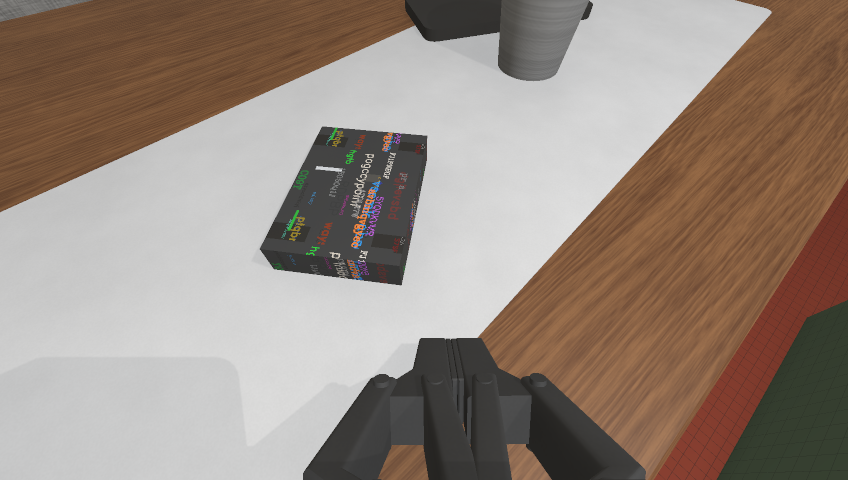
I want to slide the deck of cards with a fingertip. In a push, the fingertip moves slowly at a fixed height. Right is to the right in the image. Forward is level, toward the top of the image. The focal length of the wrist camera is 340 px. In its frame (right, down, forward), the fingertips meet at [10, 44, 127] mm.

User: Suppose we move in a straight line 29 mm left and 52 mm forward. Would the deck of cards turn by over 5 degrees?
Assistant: No.

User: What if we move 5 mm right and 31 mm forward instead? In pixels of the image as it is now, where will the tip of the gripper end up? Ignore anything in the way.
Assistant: [459, 283]
